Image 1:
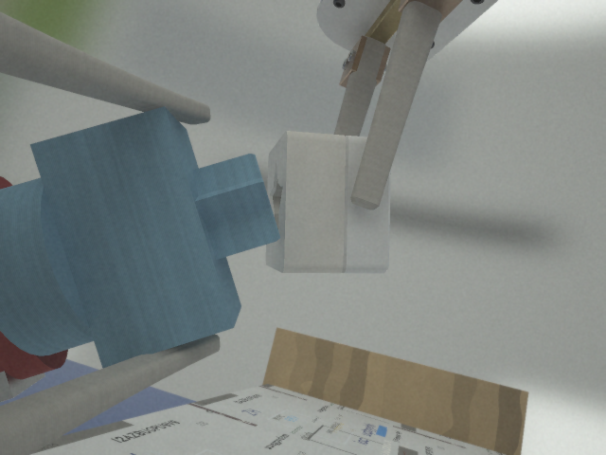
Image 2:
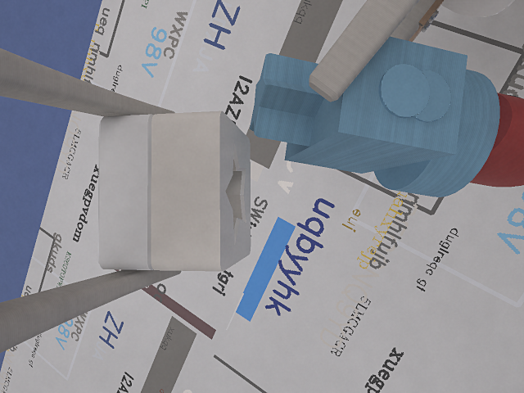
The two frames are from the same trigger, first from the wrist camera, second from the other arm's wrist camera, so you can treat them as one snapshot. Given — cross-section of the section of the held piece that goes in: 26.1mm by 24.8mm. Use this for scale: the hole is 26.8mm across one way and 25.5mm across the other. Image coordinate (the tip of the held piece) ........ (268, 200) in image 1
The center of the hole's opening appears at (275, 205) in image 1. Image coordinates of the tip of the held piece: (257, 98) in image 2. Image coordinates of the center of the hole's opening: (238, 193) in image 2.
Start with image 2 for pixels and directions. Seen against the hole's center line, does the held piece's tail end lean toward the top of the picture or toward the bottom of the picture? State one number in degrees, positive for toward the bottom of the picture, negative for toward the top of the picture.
+12
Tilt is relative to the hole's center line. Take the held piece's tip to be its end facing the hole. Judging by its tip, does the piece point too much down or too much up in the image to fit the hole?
up
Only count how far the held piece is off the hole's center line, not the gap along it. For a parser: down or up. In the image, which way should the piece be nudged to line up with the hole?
down
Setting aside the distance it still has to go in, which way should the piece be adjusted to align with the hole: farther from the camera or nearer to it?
Nearer
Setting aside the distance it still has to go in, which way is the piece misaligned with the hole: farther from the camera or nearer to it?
Farther
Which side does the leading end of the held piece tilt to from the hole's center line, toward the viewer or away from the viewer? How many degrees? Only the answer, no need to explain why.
toward, 17°
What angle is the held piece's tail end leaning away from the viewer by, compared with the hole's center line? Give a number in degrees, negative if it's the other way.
+17
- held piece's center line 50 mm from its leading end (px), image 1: (90, 253)
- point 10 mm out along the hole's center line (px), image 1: (246, 204)
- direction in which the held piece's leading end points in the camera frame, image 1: [0.95, -0.29, 0.06]
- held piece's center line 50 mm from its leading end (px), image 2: (403, 127)
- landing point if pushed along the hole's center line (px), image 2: (238, 99)
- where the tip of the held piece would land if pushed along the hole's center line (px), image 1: (291, 200)
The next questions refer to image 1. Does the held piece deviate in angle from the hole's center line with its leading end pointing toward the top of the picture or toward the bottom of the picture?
up
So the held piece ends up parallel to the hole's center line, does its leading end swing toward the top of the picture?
no
